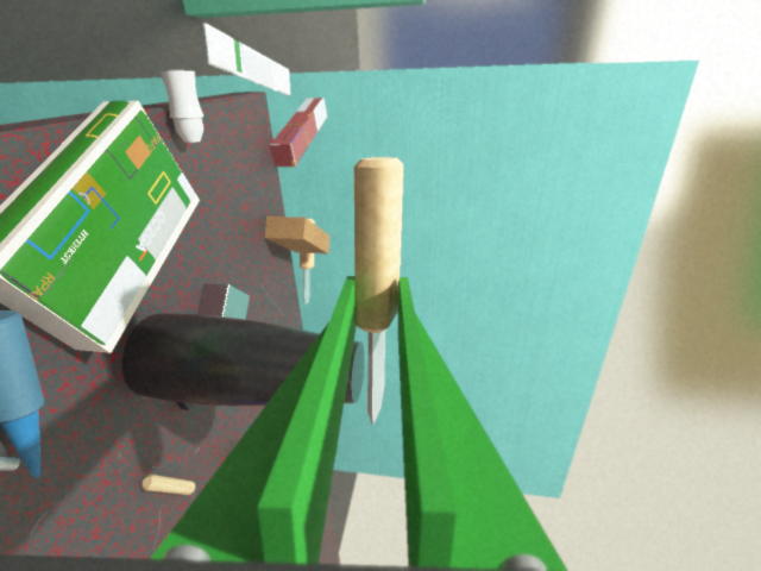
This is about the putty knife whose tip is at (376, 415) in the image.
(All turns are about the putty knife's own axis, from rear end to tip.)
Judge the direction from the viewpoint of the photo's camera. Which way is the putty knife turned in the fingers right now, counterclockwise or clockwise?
clockwise

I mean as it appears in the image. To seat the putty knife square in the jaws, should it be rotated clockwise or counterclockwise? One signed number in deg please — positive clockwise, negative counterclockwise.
-14

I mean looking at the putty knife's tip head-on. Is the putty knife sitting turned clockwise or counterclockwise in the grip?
counterclockwise

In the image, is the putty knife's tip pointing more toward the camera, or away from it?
away
